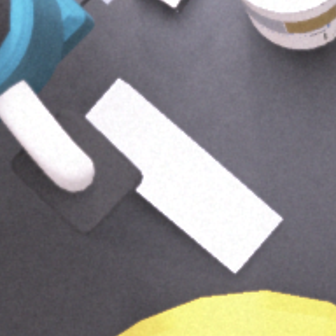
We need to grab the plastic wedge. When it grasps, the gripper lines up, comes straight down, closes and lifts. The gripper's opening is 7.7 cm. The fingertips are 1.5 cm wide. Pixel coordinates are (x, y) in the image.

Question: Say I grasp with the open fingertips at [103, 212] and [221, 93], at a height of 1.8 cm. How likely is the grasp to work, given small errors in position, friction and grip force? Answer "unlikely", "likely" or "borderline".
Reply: borderline
